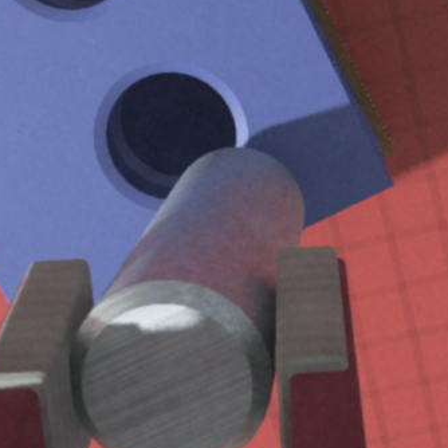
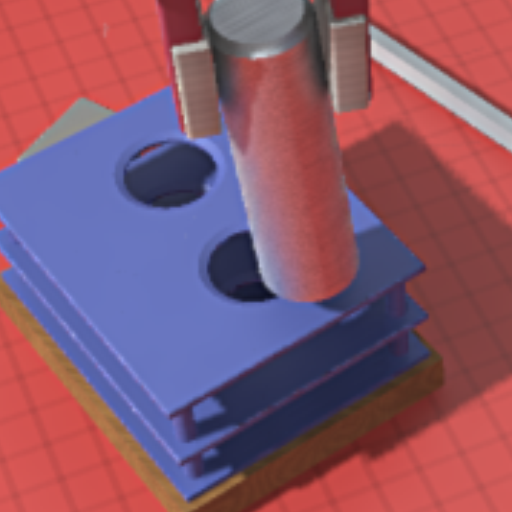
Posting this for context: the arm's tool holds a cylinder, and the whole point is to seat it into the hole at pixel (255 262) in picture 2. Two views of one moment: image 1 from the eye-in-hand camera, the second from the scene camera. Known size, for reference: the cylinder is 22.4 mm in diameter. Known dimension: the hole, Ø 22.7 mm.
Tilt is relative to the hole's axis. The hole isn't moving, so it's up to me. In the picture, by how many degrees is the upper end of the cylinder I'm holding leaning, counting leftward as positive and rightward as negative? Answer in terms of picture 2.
3°

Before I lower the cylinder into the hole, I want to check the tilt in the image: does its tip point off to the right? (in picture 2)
Yes

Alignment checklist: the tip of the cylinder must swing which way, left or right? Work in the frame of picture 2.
left

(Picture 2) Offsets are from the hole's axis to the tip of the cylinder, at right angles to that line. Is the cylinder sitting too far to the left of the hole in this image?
No

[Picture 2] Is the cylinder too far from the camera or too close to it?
Too close to the camera, by 10.5 mm.

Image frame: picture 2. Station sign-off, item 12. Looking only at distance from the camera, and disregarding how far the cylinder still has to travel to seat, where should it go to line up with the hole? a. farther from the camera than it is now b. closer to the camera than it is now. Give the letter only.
a

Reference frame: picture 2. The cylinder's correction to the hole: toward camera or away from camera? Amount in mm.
Away from camera, 10.5 mm.
